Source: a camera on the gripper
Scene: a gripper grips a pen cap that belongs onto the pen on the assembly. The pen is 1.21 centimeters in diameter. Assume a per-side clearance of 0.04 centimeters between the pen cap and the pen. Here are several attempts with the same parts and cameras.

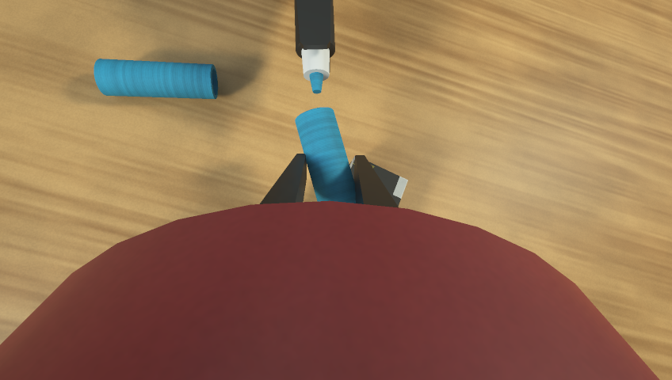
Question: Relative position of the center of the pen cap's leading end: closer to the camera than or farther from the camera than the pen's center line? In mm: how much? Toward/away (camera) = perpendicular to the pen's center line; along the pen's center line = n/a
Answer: Farther, 0.5 mm
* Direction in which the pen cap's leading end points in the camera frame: [-0.27, -0.96, 0.09]
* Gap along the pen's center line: 10.3 mm

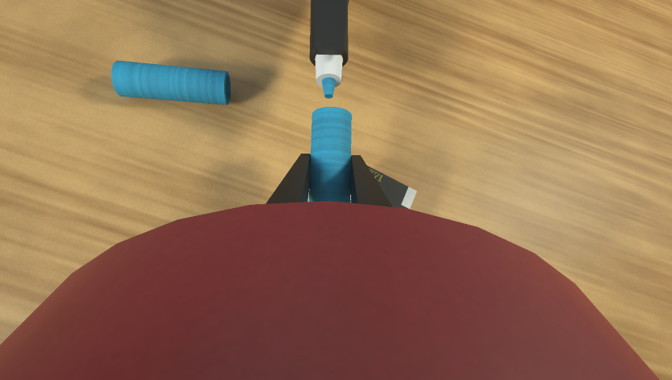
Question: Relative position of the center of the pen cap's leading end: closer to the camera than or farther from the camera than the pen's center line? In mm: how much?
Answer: Farther, 1.0 mm
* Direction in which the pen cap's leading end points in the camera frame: [0.02, -0.99, 0.15]
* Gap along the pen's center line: 7.9 mm
